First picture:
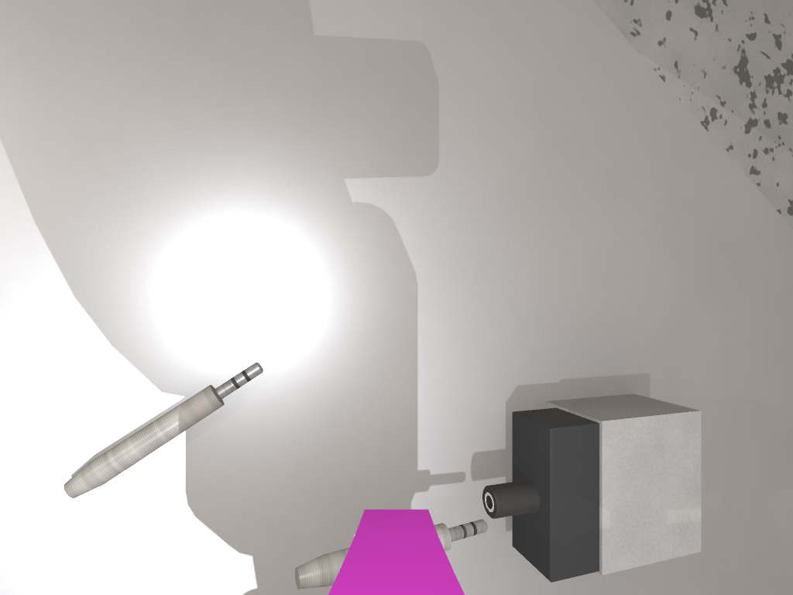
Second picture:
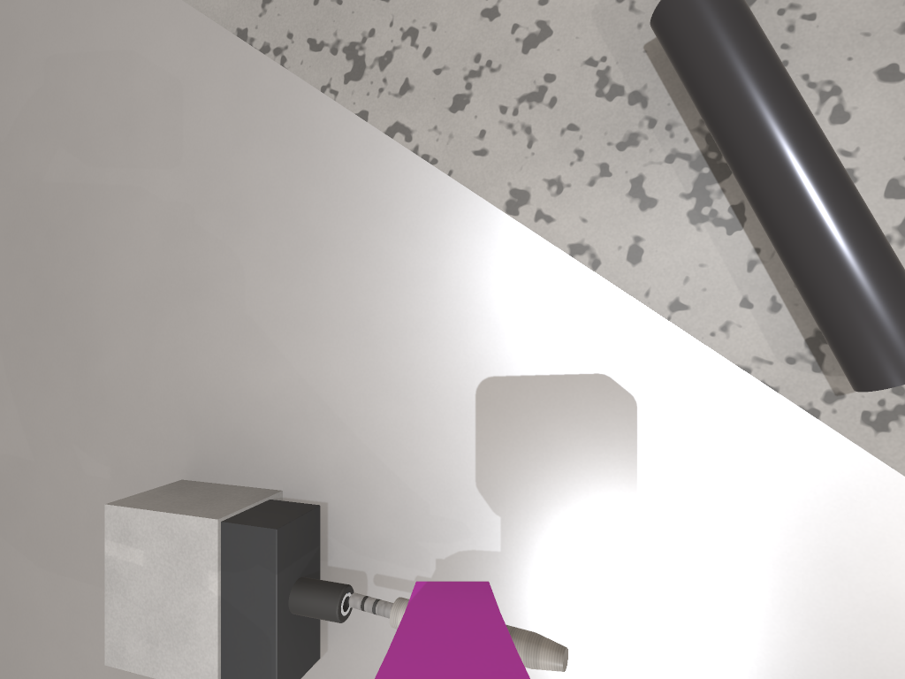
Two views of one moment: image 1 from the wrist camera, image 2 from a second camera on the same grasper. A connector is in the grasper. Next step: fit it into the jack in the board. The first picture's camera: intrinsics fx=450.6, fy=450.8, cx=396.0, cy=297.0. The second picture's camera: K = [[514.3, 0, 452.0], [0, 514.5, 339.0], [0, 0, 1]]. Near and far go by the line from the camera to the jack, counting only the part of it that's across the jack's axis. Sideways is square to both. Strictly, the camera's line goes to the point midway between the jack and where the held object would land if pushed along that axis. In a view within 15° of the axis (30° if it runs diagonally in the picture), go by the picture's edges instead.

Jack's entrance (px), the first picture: (489, 502)
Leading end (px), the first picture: (484, 525)
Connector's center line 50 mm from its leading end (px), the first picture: (320, 571)
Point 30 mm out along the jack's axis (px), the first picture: (396, 517)
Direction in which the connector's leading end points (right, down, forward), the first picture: [0.89, 0.00, 0.45]
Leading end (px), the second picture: (351, 599)
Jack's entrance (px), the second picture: (346, 603)
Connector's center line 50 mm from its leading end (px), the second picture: (538, 652)
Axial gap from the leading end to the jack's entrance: 4.2 mm
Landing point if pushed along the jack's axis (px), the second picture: (337, 597)
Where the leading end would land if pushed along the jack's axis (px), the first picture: (497, 522)
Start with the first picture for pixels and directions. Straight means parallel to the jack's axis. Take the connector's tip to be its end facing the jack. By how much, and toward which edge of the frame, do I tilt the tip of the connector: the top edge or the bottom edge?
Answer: 4° toward the bottom edge
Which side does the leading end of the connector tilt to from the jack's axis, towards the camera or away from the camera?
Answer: Away
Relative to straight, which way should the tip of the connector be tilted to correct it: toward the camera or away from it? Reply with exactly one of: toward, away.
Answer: toward
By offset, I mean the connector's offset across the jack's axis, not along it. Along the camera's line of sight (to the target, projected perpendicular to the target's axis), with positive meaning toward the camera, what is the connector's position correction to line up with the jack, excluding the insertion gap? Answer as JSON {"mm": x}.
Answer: {"mm": -2.2}
